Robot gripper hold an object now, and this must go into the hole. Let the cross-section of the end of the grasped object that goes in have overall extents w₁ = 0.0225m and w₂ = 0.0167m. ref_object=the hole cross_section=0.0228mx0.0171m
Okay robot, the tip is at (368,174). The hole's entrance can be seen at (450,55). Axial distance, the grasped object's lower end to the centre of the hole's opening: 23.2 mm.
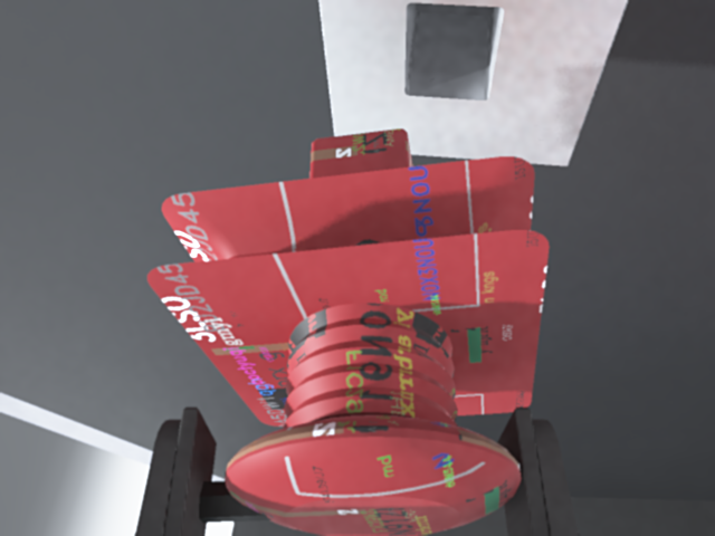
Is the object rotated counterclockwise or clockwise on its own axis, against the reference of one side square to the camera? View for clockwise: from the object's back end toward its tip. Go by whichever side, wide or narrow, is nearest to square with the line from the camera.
Counterclockwise
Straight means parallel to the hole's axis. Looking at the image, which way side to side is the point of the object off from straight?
Left
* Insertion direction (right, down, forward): [0.13, -0.86, 0.48]
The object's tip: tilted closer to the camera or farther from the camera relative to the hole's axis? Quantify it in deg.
Farther, 5°
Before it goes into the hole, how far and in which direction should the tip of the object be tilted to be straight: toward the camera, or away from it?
5° toward the camera
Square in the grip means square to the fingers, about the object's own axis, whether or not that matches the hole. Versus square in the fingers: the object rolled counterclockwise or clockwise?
Counterclockwise
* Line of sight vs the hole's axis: 43°
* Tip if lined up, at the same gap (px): (441,150)
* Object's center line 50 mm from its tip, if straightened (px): (326,441)
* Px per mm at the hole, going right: 5.3
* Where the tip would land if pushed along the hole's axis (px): (383,83)
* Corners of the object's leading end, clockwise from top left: (313,138), (404,127), (416,205), (337,214)
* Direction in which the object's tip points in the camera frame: [0.00, -0.83, 0.56]
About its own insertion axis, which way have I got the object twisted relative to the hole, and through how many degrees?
Counterclockwise, through 7 degrees.
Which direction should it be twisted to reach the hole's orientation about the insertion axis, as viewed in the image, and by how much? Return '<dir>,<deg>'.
clockwise,7
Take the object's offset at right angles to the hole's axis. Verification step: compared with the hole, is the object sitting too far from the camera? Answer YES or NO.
YES
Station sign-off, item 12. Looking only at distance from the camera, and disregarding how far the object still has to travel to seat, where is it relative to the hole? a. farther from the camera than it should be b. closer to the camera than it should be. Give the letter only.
a
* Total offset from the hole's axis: 15.4 mm
